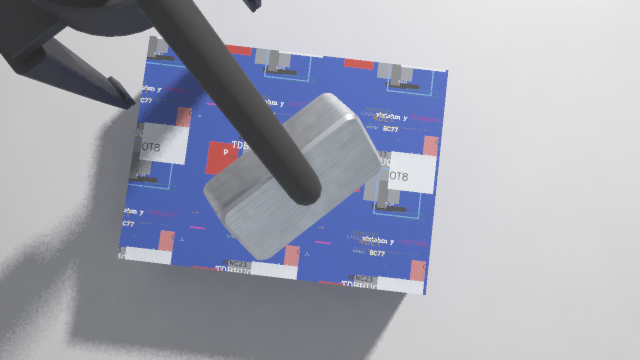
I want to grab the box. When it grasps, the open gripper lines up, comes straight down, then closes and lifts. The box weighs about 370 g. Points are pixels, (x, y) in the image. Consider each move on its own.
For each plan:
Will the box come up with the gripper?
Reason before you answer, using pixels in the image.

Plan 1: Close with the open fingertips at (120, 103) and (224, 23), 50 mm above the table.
Way in: clear.
The fingers overlap it by 7 mm from their tips.
They meet a corner or a slope.
That's too steep for friction to hold.
Answer: No.

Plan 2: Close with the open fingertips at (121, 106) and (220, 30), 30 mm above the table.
Way in: clear.
The fingers overlap it by 26 mm from their tips.
They meet a corner or a slope.
That's too steep for friction to hold.
Answer: No.
